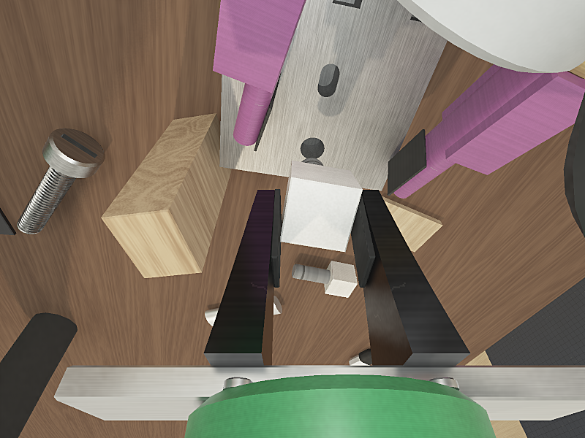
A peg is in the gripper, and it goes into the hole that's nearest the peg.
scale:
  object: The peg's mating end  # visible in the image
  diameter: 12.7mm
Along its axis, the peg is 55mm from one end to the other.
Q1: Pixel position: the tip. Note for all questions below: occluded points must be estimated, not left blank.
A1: x=310, y=170

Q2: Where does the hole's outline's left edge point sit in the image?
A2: x=300, y=150

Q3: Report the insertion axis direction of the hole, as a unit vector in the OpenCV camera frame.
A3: [0.00, -0.65, 0.76]

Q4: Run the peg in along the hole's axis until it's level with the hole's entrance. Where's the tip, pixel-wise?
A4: x=308, y=142

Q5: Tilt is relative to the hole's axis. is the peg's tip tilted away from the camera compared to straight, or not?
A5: yes

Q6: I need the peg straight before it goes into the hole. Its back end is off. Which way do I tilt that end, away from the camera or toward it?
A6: Away from the camera.

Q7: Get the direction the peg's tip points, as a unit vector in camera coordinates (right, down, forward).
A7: [0.01, -0.39, 0.92]

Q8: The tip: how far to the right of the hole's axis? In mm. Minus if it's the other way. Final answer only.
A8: -1.7

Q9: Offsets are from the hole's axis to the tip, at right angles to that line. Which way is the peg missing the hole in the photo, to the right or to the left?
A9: It's missing it to the left.

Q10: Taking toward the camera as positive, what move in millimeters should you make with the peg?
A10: -3.9 mm

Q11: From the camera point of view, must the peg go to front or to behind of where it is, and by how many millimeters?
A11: To behind, 3.9 mm

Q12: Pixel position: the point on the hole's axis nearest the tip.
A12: x=315, y=177

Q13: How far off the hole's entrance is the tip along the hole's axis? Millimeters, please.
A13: 28.9 mm

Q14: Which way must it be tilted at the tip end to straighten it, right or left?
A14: right

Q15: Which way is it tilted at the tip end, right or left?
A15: left
